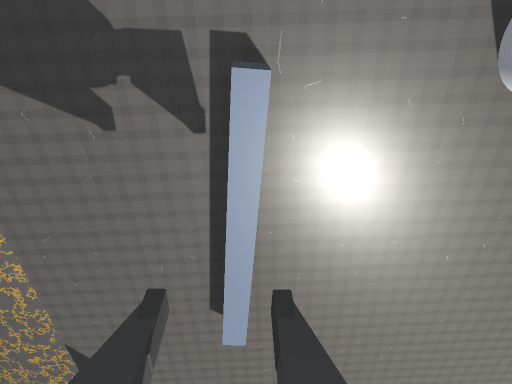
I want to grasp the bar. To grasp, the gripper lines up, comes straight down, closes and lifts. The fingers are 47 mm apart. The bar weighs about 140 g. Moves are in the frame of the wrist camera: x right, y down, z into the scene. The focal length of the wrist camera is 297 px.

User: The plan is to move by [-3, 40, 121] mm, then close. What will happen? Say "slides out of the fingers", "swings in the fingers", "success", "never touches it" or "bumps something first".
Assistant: success

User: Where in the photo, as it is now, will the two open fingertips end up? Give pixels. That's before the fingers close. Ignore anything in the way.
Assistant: [206, 295] and [260, 295]

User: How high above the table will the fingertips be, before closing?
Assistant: 20 mm

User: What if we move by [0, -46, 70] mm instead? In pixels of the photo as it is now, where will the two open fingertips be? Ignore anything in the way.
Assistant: [198, 196] and [266, 198]

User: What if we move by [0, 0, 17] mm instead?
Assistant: [178, 288] and [269, 288]

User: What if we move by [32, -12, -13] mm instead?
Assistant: [238, 283] and [351, 284]

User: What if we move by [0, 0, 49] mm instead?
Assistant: [191, 271] and [267, 271]
